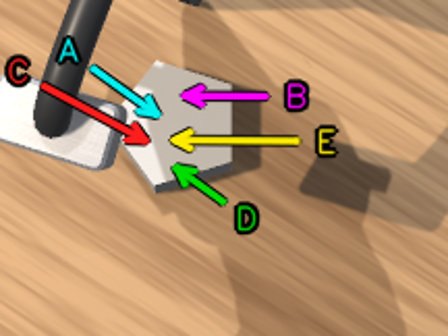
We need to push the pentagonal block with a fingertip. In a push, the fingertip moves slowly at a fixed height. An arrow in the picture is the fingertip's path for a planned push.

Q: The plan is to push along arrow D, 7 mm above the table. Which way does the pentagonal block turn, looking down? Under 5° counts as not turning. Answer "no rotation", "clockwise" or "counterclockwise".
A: clockwise
